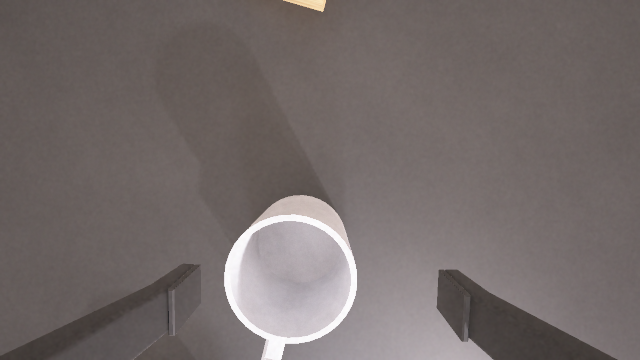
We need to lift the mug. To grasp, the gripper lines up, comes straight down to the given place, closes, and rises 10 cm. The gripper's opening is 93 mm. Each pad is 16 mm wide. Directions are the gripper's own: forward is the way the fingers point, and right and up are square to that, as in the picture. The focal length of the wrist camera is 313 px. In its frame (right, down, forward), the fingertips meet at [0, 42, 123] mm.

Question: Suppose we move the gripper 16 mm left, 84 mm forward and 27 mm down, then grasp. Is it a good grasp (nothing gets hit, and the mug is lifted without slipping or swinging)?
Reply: Yes.

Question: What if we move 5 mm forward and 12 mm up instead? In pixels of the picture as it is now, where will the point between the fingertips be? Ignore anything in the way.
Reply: [319, 251]

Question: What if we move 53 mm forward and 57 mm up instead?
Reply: [321, 145]

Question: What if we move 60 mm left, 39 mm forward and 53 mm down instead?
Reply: [204, 347]

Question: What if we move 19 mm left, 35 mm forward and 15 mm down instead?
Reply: [282, 285]
